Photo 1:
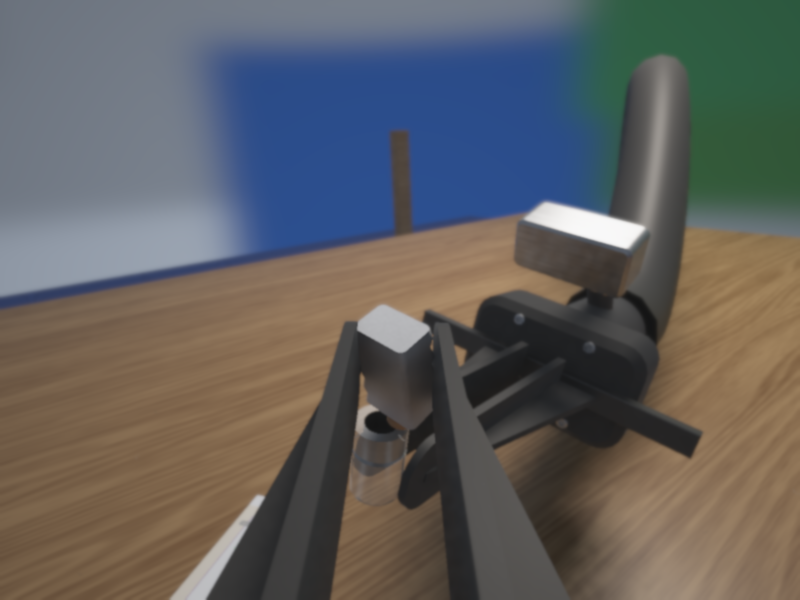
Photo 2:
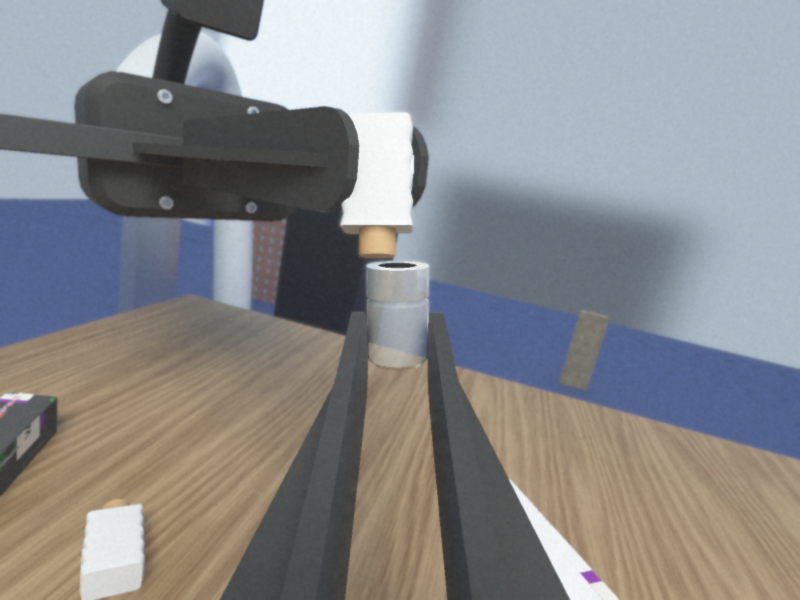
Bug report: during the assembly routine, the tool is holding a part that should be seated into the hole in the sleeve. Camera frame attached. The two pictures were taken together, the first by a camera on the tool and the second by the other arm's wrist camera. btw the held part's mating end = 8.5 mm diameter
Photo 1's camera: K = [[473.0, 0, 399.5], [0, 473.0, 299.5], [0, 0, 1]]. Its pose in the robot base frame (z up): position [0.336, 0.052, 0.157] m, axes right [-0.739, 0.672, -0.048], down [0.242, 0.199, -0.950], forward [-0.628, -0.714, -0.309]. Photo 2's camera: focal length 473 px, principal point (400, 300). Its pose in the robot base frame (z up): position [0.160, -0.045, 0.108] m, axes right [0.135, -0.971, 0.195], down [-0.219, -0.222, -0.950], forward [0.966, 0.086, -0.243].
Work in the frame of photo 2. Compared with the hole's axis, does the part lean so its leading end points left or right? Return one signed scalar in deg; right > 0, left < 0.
0
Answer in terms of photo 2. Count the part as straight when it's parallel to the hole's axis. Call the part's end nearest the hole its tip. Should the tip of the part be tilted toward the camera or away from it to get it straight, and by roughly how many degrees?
Away from the camera, 15°
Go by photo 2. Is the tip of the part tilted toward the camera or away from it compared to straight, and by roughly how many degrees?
Toward the camera, 15°
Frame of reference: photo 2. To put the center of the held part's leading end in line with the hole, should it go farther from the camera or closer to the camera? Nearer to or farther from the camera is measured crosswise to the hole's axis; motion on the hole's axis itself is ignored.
Farther
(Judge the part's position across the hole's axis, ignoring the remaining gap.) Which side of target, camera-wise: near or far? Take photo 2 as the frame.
Near.
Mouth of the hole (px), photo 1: (381, 421)
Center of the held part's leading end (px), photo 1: (403, 416)
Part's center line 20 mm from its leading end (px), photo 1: (396, 362)
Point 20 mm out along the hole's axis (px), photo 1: (386, 357)
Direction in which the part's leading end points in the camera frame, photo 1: [0.09, 0.78, 0.62]
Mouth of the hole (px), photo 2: (397, 265)
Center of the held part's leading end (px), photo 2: (377, 256)
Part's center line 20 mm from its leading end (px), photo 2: (377, 169)
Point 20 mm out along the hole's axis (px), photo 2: (397, 177)
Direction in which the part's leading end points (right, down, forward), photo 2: [0.00, 1.00, -0.05]
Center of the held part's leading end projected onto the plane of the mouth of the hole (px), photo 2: (377, 267)
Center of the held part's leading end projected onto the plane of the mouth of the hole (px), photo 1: (402, 424)
